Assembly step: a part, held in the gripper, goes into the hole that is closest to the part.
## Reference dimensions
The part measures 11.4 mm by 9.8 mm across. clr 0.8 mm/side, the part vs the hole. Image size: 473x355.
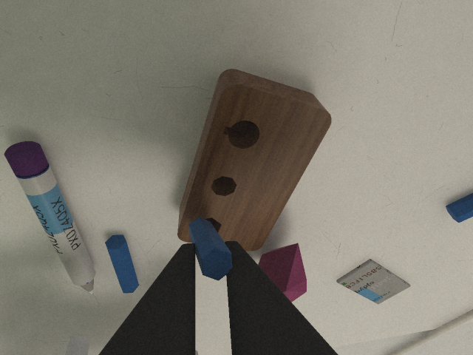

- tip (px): [200, 228]
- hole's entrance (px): [207, 227]
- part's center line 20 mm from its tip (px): [206, 242]
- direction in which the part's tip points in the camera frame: [-0.25, -0.10, 0.96]
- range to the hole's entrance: 14.4 cm
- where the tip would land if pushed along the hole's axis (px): [200, 221]
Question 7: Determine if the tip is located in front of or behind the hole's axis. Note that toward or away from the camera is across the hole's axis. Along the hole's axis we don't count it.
in front
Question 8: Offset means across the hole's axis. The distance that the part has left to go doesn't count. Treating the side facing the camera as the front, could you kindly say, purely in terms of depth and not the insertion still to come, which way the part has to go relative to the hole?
Toward the back
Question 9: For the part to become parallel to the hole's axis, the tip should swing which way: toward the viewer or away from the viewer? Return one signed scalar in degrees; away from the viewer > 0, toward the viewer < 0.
-31
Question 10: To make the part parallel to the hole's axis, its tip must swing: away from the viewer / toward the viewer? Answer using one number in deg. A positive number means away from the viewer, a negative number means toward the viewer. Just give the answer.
-31
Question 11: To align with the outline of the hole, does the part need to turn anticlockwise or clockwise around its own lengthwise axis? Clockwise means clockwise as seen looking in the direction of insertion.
clockwise
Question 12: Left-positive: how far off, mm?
3.7 mm
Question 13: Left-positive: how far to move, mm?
-3.7 mm
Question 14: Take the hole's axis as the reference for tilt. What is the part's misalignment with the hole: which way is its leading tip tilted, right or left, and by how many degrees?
Left, 8 degrees
